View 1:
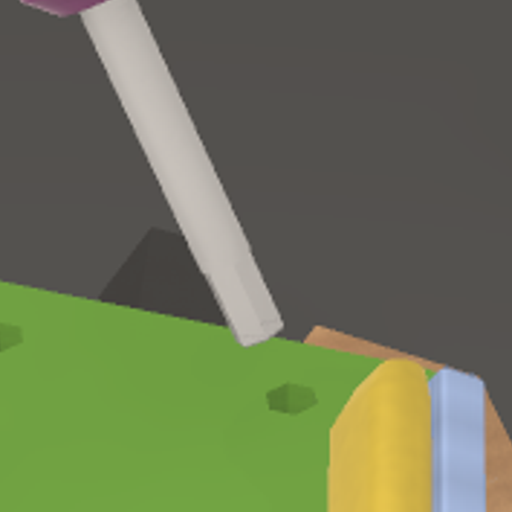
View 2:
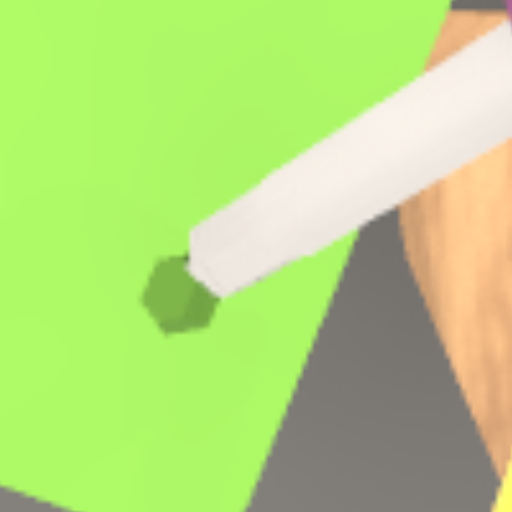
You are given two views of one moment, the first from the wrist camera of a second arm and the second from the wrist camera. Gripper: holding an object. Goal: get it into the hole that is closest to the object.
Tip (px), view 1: (261, 336)
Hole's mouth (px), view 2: (182, 293)
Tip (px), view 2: (219, 259)
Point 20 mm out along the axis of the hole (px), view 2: (261, 319)

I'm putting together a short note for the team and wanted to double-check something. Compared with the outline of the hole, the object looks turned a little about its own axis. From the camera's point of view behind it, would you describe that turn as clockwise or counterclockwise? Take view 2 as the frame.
Counterclockwise

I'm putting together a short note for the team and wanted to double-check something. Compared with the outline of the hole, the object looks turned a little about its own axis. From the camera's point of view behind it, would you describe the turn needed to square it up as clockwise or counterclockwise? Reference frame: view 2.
Clockwise
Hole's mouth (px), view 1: (291, 398)
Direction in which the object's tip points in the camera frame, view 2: [-0.61, 0.42, 0.67]

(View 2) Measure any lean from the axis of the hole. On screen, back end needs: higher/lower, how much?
Lower, 25°

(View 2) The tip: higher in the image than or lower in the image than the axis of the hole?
Higher

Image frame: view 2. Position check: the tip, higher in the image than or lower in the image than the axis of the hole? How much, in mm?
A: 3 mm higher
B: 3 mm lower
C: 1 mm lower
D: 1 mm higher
A
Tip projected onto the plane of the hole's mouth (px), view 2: (185, 250)

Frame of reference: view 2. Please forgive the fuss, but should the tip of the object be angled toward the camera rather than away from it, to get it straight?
No

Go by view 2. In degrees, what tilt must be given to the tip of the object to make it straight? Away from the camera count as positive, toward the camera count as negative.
+8°
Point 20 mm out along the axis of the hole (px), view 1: (285, 256)
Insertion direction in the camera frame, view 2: [-0.42, 0.07, 0.90]
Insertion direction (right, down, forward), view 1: [0.00, 0.76, 0.65]
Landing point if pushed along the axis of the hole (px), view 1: (264, 399)
